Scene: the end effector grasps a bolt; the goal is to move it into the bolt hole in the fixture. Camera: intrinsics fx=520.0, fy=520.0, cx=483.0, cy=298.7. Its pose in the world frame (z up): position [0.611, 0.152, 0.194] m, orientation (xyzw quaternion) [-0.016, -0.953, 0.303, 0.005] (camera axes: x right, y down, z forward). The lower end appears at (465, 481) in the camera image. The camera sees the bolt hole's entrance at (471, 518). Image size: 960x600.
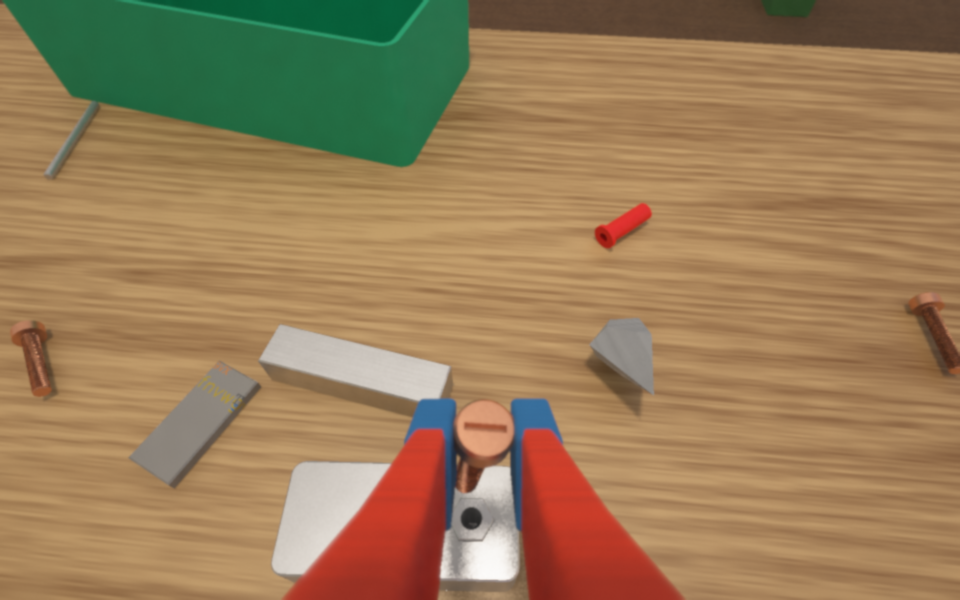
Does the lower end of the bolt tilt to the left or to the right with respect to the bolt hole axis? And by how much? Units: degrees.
Left, 7°

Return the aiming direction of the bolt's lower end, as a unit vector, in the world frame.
[0.13, -0.02, -0.99]

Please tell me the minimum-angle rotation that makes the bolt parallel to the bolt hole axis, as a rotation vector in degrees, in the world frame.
[1, 7, 0]

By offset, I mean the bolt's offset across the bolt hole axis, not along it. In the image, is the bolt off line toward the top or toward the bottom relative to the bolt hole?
Toward the bottom

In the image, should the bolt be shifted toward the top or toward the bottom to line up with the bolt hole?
Toward the top

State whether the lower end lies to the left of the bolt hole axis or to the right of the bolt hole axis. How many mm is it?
Left, 0.6 mm

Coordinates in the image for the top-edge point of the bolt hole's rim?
(471, 506)

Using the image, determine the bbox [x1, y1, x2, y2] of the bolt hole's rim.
[460, 507, 482, 530]

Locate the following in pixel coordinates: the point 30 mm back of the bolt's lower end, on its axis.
(481, 438)

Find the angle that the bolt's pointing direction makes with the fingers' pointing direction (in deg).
42°

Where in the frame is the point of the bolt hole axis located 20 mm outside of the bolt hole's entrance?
(469, 501)

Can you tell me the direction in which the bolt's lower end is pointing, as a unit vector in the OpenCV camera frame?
[-0.13, 0.56, 0.82]

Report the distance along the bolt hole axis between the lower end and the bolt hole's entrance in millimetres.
Unclear from nearly end-on: roughly 36 to 54 mm. A look from the side would settle it.

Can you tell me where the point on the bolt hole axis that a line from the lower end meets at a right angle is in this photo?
(468, 478)

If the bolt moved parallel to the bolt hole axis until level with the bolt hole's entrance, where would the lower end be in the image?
(469, 520)
